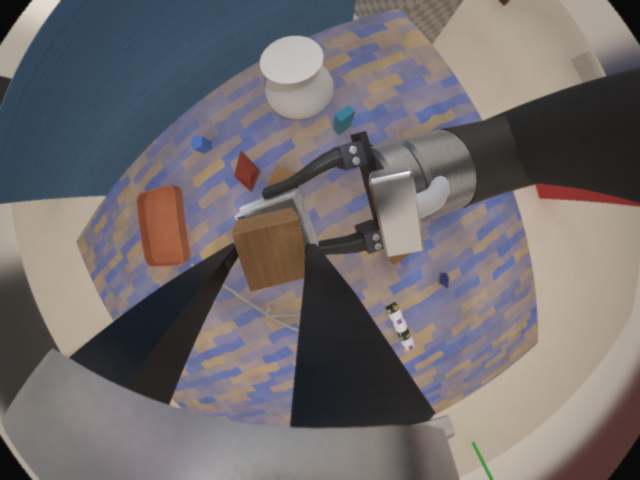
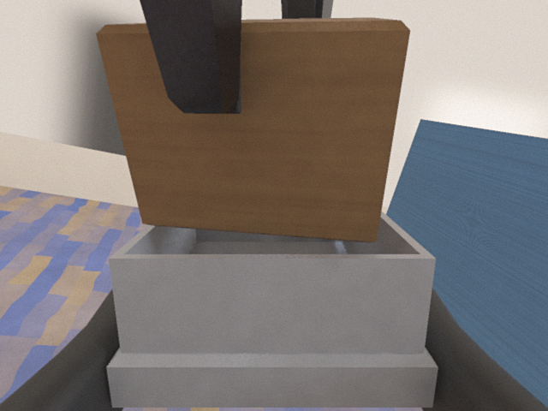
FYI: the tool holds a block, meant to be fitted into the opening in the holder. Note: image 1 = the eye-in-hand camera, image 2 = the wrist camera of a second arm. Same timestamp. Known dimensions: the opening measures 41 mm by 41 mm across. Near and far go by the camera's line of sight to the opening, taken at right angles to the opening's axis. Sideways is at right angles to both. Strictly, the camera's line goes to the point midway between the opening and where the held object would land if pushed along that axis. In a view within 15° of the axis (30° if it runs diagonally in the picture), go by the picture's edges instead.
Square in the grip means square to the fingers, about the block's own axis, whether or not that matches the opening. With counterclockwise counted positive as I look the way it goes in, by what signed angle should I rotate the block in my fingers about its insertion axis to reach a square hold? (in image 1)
-9.2°
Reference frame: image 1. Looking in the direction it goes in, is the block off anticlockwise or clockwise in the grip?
anticlockwise
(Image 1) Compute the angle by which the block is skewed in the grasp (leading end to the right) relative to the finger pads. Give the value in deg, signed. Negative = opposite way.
-14.4
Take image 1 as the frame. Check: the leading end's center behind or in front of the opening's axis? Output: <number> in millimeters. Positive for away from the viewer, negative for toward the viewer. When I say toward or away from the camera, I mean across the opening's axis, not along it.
2
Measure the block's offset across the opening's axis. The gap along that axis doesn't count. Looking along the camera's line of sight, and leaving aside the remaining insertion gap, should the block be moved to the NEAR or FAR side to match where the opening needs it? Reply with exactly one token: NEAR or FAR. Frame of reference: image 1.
NEAR
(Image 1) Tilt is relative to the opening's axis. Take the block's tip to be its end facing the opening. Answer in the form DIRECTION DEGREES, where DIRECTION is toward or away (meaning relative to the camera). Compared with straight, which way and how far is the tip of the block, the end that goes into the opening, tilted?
away 9.9
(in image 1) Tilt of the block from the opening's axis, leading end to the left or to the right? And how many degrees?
Left, 11.2°
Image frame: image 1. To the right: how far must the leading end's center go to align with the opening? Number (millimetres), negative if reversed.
2
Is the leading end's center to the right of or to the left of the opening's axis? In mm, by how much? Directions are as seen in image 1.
Left, 2 mm
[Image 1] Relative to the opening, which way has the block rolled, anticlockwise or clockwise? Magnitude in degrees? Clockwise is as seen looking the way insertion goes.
Clockwise, 9.3°
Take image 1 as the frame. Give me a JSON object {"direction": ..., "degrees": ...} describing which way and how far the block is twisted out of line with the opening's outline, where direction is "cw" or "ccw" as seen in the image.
{"direction": "cw", "degrees": 9.3}
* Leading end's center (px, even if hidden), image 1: (270, 239)
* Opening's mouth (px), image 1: (275, 235)
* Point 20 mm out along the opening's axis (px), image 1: (269, 248)
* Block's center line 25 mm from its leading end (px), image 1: (272, 254)
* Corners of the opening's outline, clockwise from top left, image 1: (237, 217), (293, 198), (313, 253), (260, 268)
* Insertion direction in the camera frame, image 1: [-0.01, -0.40, 0.92]
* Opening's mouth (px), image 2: (273, 213)
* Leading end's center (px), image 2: (273, 185)
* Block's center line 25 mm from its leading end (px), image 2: (270, 49)
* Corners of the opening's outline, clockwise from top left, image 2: (124, 254), (193, 191), (353, 191), (420, 254)
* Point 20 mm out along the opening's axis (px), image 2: (272, 108)
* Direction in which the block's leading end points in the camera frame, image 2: [0.02, 0.87, 0.49]
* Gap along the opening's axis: 5 mm
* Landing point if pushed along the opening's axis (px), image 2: (273, 209)
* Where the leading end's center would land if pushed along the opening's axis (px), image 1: (271, 236)
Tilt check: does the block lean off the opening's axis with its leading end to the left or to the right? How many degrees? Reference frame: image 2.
Right, 1.0°
